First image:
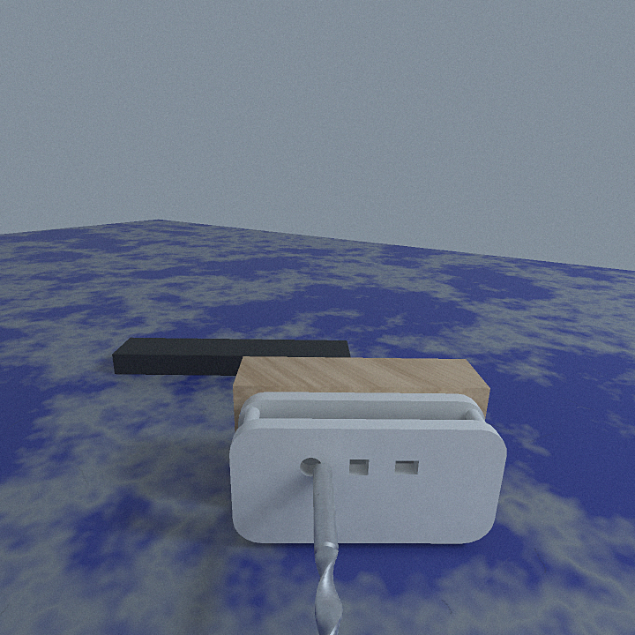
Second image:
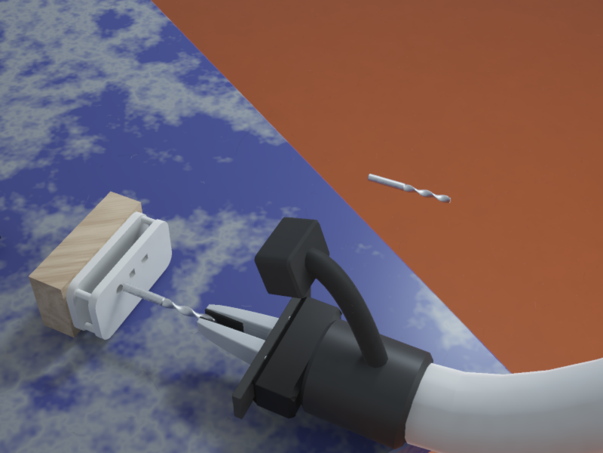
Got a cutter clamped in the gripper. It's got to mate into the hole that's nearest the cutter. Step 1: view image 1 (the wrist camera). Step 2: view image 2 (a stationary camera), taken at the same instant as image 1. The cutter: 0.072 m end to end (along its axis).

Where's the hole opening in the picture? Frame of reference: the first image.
(310, 467)

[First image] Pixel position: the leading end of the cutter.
(322, 470)

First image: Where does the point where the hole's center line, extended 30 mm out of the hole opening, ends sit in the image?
(311, 542)

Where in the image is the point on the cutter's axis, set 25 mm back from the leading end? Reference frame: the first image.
(325, 531)

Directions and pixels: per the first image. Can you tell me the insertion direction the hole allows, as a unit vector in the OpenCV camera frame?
[-0.02, -0.32, 0.95]

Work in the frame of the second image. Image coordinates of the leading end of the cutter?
(124, 286)

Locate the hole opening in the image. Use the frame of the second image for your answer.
(119, 289)

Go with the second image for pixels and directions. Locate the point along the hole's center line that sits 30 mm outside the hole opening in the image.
(156, 304)

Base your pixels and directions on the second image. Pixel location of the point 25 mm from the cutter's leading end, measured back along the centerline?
(155, 298)

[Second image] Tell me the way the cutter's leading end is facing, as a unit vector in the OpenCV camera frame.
[-0.90, -0.31, 0.30]

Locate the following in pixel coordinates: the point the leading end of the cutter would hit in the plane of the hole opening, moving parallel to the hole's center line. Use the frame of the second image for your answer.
(122, 285)

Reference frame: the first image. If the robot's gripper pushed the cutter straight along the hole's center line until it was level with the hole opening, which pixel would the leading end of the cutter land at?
(322, 467)

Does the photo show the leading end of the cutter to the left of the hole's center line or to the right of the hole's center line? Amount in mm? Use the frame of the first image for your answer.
3.7 mm right

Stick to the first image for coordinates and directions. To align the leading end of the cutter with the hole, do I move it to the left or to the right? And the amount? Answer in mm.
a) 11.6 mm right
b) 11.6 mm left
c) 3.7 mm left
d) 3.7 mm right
c
